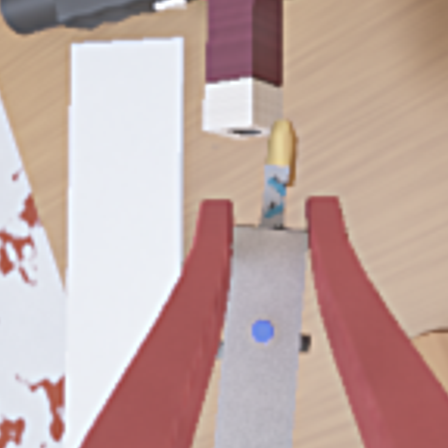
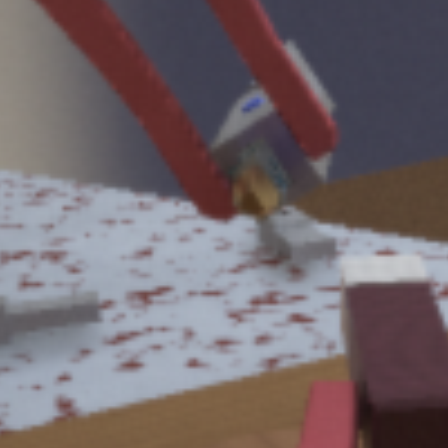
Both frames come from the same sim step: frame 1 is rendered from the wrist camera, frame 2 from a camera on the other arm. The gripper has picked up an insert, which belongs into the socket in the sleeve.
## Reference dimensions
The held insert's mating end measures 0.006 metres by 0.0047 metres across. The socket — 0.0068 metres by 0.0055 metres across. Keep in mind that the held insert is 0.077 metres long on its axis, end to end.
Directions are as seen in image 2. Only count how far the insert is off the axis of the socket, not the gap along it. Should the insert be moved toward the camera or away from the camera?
away from the camera

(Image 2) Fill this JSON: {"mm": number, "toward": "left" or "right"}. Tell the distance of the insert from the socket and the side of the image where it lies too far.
{"mm": 14, "toward": "left"}

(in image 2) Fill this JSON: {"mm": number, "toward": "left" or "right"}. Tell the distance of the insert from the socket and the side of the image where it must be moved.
{"mm": 14, "toward": "right"}

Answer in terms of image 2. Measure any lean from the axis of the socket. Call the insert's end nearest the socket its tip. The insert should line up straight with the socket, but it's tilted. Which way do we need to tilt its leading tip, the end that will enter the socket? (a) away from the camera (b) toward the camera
a

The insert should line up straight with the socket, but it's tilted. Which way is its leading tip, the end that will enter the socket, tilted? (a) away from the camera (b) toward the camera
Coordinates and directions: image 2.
b

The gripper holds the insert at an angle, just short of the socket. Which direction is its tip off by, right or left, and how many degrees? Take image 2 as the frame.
Left, 7 degrees
